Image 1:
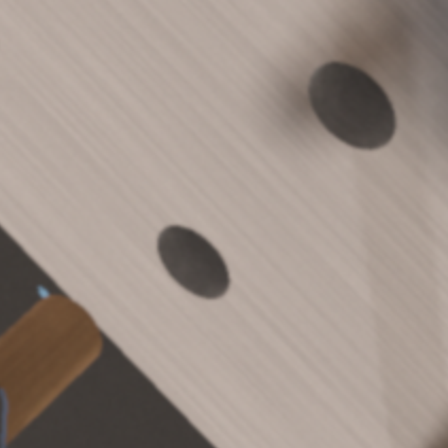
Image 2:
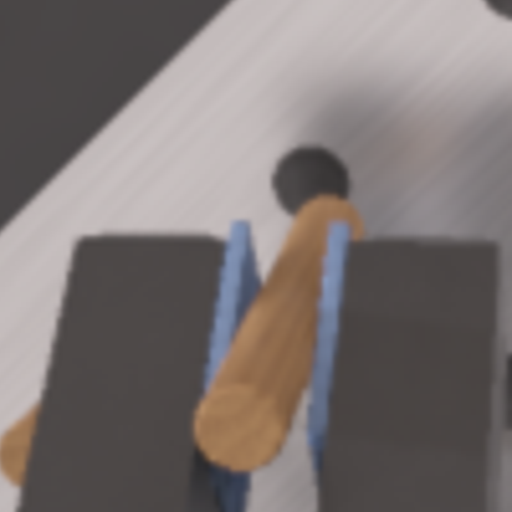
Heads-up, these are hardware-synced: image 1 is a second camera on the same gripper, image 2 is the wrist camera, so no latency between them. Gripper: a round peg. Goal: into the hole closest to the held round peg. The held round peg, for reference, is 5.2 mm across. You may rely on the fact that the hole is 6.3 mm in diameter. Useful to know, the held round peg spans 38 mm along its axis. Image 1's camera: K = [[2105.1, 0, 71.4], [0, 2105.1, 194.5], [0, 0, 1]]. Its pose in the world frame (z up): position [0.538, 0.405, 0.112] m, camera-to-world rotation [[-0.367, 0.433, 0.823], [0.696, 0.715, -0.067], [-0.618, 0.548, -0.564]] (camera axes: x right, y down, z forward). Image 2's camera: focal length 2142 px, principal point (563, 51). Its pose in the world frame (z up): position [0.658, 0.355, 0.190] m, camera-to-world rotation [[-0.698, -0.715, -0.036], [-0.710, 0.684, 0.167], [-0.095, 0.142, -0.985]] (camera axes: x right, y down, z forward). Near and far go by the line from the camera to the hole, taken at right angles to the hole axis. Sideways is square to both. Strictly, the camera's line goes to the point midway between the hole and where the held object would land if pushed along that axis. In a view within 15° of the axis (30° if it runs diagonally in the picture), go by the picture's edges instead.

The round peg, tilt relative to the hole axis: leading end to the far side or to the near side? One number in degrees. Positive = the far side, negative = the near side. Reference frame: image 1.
6
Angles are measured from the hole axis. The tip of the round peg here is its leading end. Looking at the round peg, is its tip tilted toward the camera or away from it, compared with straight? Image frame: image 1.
away
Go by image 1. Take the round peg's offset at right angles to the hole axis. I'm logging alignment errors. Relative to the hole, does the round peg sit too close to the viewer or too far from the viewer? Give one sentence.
It sits too close to the viewer.
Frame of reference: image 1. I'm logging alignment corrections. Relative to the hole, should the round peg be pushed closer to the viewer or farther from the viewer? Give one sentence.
It should be pushed farther from the viewer.
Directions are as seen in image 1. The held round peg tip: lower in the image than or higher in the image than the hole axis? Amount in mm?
Higher, 3 mm
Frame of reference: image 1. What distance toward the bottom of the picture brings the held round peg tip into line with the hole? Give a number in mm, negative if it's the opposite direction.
3
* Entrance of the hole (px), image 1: (193, 262)
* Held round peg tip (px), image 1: (71, 325)
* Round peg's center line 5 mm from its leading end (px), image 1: (26, 368)
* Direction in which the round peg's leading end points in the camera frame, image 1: [0.58, -0.50, 0.64]
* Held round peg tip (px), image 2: (330, 229)
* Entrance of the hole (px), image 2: (310, 183)
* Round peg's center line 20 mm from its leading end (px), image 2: (288, 321)
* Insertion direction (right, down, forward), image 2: [0.09, -0.14, 0.99]
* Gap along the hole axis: 13 mm
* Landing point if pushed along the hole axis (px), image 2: (363, 193)
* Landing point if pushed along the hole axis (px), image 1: (187, 216)
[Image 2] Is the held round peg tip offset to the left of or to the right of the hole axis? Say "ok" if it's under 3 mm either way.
Right
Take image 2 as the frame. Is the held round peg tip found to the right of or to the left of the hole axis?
Right
